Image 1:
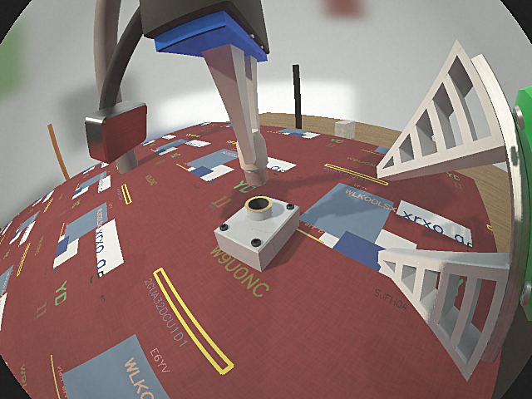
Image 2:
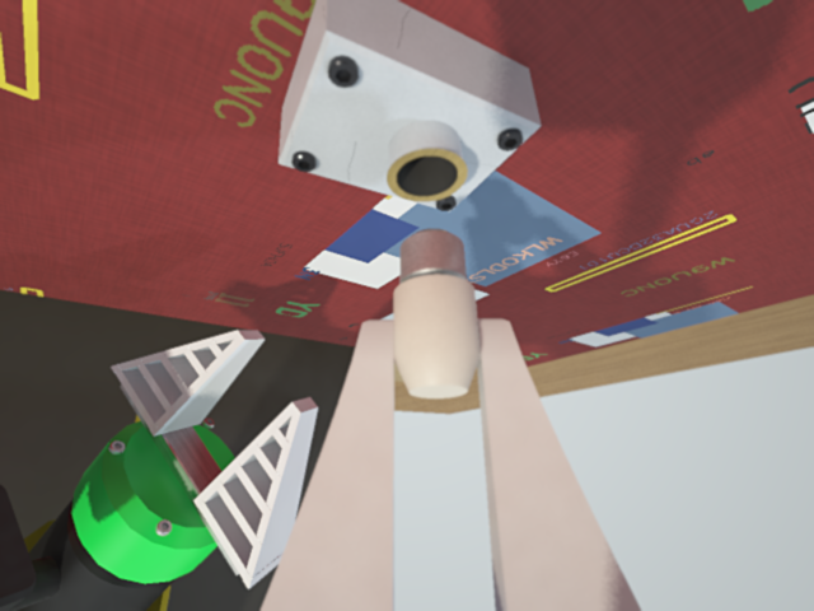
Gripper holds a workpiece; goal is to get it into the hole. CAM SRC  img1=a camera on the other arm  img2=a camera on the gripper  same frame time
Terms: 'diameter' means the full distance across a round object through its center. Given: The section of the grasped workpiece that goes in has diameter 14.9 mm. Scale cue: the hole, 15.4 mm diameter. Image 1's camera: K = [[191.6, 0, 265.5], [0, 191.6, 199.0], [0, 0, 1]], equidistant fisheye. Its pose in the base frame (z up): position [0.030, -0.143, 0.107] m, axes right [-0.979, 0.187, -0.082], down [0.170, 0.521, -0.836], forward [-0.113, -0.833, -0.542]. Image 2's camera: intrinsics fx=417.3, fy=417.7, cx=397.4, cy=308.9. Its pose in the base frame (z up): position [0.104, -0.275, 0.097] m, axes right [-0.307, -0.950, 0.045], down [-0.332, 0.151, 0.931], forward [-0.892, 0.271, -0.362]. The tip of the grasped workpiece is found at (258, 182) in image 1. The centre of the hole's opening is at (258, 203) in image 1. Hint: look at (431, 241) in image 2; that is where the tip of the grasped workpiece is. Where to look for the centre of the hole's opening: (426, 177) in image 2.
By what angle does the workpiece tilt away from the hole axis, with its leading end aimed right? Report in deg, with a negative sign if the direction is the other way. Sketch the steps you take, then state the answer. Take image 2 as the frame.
Leading end at (431, 241)
30 mm back along its center line: (436, 363)
If it were straight, that would be at (442, 365)
The difference has a component of 4.9 px left
At about 4.82 px/mm, that's 4.9 / 4.82 = 1.0 mm
Its back end leans asin(1.0 / 30) = 2° that way, so its leading end points right
Answer: +2

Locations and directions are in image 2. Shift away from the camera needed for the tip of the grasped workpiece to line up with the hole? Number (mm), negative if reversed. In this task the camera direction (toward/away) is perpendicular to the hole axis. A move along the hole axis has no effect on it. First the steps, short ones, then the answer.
Image 2: leading end at (431, 241), hole at (426, 177)
Image 1: leading end at (258, 182), hole at (258, 203)
Let g be the gap along the axis, d the offset away from image 2's camera, and s the offset to the right in image 2
s ≈ -0.2 mm
In image 2 it looks 14.4 mm out along the axis: 0.78 g + 0.62 d = 14.4
In image 1 it looks 1.4 mm across the axis (right is positive): 0.99 d + 0.11 s = 1.4
Solving: g = 17.3 mm, d = 1.4 mm
Answer: -1.4

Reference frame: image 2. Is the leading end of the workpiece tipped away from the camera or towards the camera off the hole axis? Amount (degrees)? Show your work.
Leading end at (431, 241)
30 mm back along its center line: (436, 363)
If it were straight, that would be at (442, 365)
The difference has a component of 2.1 px towards the camera
At about 1.12 px/mm, that's 2.1 / 1.12 = 1.9 mm
Its back end leans asin(1.9 / 30) = 4° that way, so its leading end points away from the camera
Answer: Away, 4 deg

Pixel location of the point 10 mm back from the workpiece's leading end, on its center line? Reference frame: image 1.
(255, 169)

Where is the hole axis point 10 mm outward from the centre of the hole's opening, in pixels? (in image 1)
(257, 191)

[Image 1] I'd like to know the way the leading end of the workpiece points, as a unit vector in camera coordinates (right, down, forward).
[0.14, 0.81, 0.57]

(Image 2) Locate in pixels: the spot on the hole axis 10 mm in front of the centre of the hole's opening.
(429, 211)

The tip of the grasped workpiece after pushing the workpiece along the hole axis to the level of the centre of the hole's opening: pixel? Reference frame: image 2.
(426, 181)

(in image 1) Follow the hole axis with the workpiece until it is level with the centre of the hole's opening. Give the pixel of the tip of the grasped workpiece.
(260, 203)

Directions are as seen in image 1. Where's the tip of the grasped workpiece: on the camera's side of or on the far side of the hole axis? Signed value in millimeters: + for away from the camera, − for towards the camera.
-0.3

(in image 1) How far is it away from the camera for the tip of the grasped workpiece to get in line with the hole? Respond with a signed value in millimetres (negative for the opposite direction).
+0.3
